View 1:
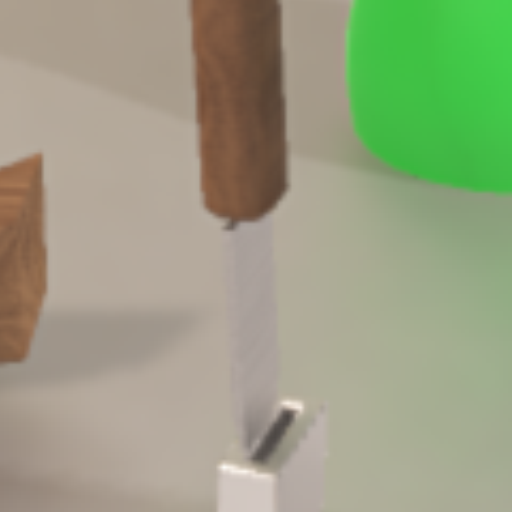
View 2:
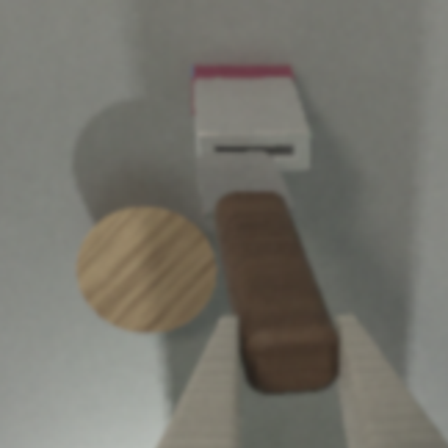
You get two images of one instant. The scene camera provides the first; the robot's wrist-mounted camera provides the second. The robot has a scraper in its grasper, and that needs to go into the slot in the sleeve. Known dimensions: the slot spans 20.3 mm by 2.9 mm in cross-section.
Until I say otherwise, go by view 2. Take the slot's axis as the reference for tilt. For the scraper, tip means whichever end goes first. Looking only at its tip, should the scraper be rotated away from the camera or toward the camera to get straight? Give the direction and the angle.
Toward the camera, 5°

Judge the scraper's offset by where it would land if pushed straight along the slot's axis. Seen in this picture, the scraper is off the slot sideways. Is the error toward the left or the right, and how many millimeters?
Toward the left, 5.4 mm

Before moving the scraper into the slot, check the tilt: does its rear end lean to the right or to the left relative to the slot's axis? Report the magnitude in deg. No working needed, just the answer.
right, 2 deg

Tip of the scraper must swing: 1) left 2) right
2
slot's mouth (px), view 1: (274, 432)
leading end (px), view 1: (258, 433)
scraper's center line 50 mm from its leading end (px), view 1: (244, 164)
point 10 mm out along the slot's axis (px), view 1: (275, 382)
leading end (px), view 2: (232, 153)
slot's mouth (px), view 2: (254, 152)
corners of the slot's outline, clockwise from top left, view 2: (214, 148), (294, 146), (294, 157), (214, 158)
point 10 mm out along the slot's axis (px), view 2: (257, 168)
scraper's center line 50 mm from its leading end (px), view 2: (253, 227)
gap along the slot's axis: 2.7 mm
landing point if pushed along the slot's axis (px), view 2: (232, 149)
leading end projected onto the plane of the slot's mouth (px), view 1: (258, 446)
